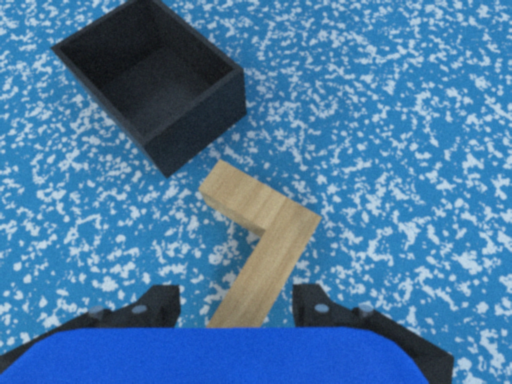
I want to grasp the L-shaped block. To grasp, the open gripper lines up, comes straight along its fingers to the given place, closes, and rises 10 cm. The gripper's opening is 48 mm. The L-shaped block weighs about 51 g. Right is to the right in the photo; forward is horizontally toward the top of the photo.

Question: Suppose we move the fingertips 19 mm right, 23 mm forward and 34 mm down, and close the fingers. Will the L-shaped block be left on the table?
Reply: No.
